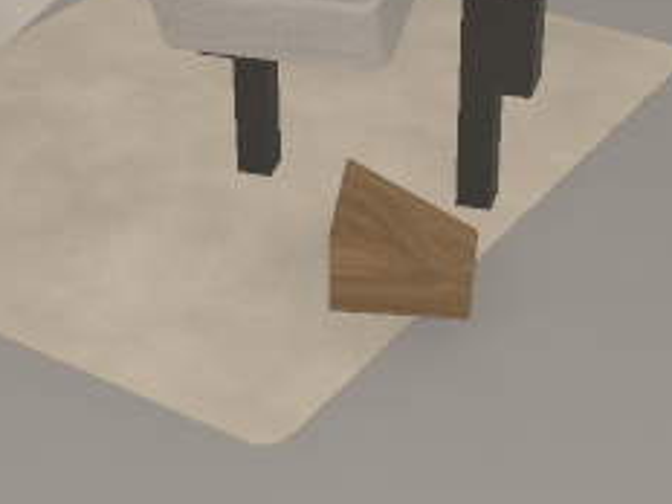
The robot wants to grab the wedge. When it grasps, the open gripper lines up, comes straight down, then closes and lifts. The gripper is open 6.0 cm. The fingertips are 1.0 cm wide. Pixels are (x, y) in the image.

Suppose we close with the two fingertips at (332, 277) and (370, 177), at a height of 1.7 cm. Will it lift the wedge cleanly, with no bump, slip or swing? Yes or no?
Yes
